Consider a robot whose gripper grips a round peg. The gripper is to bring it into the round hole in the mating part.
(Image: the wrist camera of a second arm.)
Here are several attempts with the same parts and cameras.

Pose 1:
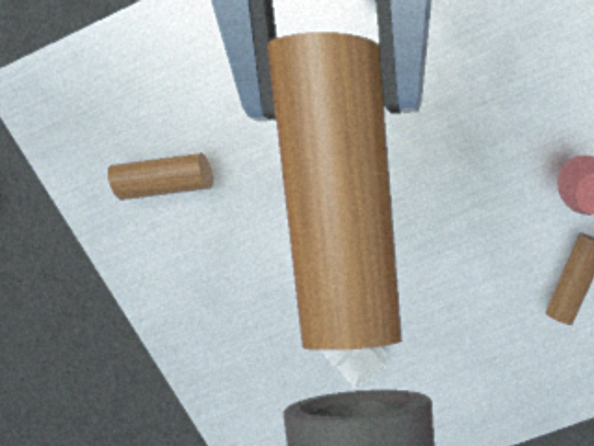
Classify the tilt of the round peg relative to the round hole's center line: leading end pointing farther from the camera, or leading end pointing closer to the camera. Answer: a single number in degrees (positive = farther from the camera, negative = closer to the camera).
0

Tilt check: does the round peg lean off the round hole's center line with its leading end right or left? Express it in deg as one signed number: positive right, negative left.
0

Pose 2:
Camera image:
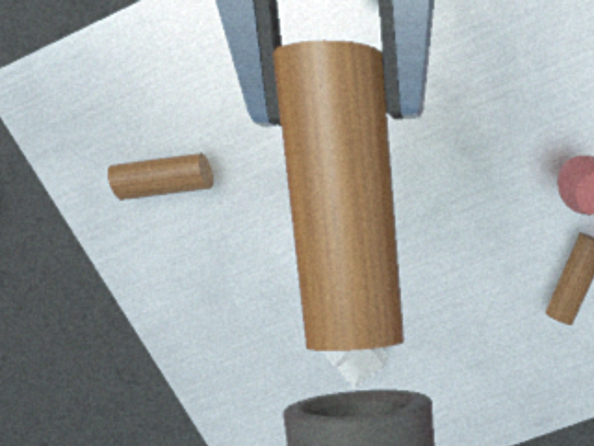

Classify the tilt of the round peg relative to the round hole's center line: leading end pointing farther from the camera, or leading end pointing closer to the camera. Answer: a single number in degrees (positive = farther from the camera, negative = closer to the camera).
0

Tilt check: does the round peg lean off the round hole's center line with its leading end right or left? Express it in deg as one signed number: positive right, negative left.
0

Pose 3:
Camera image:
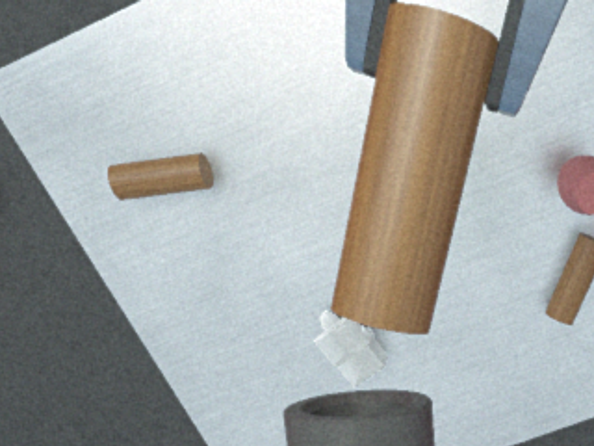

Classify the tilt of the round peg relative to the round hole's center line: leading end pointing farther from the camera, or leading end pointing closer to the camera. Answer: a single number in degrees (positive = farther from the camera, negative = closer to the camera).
5

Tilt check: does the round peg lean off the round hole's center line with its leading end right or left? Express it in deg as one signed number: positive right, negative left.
-17

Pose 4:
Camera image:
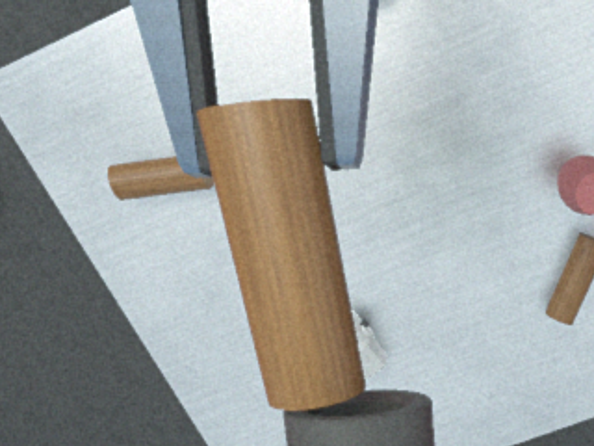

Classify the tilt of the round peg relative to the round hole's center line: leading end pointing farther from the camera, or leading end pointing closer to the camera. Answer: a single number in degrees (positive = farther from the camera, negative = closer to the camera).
5

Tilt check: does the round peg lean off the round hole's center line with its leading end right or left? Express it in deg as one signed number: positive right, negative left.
5

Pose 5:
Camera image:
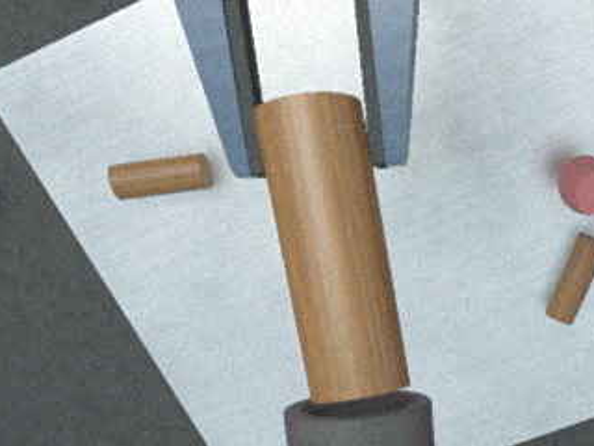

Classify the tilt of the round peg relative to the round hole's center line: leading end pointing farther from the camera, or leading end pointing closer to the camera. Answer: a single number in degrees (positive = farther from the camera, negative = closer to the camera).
-5

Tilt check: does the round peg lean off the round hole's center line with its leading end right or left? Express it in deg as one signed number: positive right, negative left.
5

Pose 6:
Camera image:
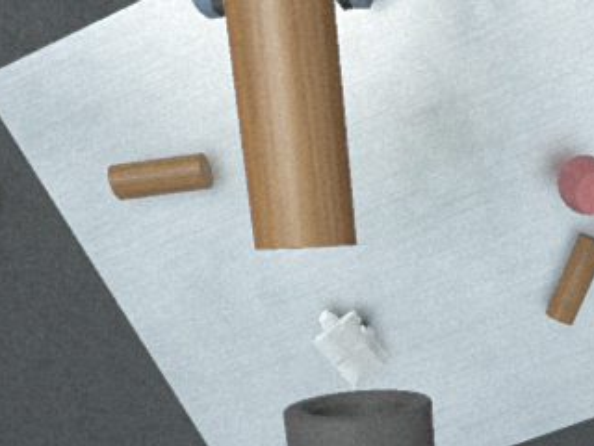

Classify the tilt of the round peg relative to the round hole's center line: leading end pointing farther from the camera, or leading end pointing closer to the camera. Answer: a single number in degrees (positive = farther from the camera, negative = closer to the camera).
0

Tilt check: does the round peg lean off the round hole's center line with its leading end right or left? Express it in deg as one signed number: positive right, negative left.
0

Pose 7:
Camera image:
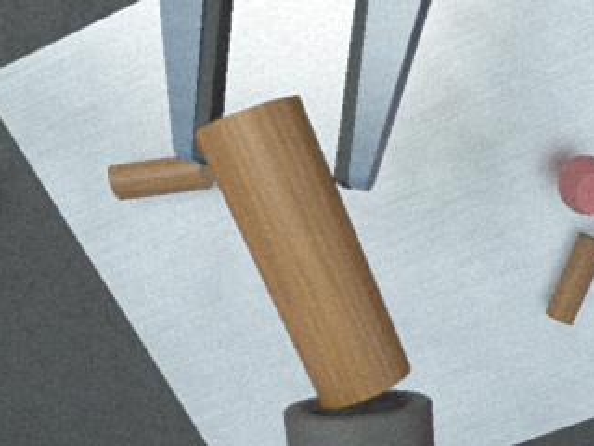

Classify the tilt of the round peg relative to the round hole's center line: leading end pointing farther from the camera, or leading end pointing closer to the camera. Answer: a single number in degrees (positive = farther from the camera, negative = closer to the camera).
5

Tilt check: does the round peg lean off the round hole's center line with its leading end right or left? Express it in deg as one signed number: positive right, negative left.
18

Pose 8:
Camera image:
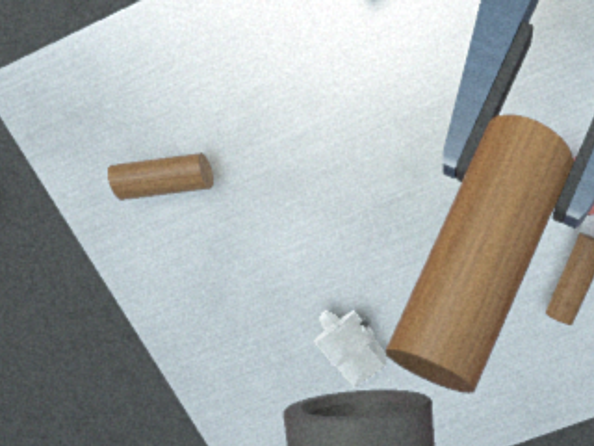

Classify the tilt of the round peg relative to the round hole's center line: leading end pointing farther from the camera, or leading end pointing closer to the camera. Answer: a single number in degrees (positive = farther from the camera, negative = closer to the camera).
-21

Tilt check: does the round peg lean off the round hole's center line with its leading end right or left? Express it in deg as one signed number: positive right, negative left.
-28
